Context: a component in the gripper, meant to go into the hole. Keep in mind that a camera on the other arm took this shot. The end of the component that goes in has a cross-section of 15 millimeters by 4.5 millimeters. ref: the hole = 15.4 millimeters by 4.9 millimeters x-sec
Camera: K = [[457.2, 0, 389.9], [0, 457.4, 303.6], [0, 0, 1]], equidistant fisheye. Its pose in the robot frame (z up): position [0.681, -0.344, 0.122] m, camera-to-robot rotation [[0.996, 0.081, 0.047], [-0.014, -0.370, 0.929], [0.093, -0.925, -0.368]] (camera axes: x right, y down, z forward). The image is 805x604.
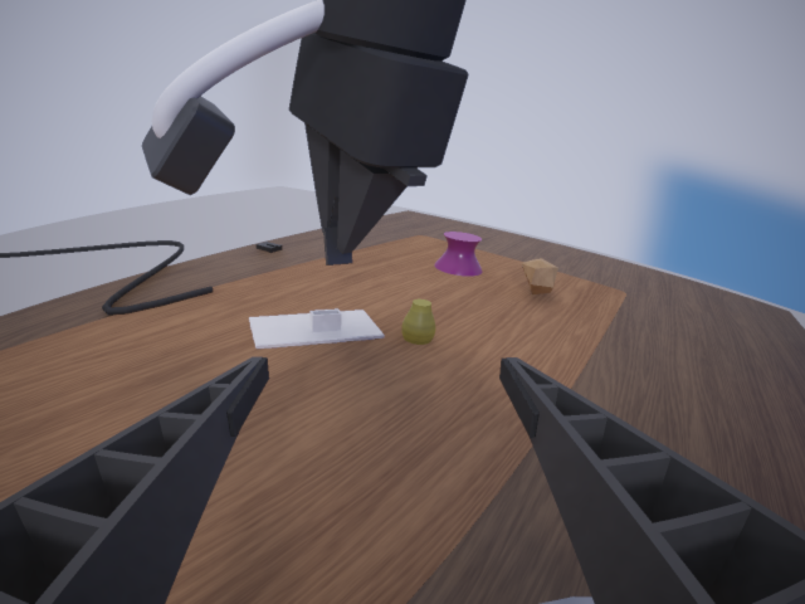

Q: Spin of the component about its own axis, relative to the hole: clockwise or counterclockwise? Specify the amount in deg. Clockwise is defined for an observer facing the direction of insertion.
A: counterclockwise, 2°

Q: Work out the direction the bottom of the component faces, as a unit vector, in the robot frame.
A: [0.16, -0.28, -0.95]

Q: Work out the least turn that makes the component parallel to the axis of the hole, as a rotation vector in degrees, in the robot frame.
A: [16, 9, 0]

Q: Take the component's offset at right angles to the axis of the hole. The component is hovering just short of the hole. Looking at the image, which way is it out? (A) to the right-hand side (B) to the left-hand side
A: A

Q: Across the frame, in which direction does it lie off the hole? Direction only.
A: right

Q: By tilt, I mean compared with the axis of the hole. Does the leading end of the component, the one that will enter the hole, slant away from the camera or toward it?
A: toward

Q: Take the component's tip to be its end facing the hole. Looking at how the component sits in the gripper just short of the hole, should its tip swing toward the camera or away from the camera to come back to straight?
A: Its tip should swing 17° away from the camera.

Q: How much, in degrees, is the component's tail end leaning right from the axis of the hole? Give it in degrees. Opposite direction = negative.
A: -8

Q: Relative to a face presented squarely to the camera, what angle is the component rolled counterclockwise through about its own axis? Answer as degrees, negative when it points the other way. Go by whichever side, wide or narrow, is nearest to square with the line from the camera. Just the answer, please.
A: 18

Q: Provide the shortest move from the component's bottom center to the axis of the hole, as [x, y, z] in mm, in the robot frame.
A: [-6.4, -1.6, 0.0]

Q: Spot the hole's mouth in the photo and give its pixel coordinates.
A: (325, 312)

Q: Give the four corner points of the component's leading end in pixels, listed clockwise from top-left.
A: (325, 265), (350, 263), (352, 263), (328, 265)

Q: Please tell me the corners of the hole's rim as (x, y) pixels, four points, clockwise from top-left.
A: (312, 311), (337, 309), (339, 313), (314, 314)

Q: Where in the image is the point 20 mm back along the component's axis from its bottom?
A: (336, 230)

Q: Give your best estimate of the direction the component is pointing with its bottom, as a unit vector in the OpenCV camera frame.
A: [0.07, 0.99, 0.10]

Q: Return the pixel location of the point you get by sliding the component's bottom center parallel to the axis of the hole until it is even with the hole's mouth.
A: (336, 312)

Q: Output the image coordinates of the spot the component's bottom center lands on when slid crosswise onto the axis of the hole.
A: (328, 264)

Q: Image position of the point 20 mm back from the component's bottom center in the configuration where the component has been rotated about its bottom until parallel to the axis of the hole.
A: (341, 231)

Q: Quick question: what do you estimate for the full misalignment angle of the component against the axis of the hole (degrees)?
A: 19°
